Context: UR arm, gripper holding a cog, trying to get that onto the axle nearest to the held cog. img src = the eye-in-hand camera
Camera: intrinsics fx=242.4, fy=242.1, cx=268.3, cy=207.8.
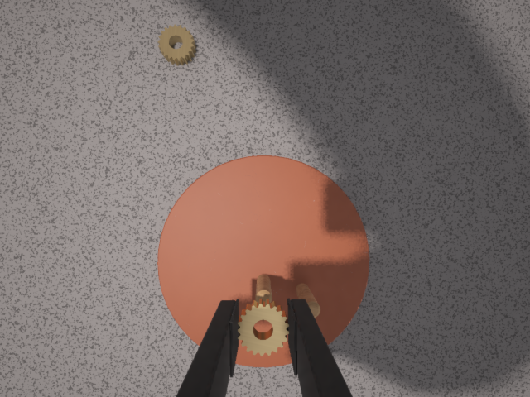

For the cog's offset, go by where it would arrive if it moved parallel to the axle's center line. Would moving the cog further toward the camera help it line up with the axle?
Yes
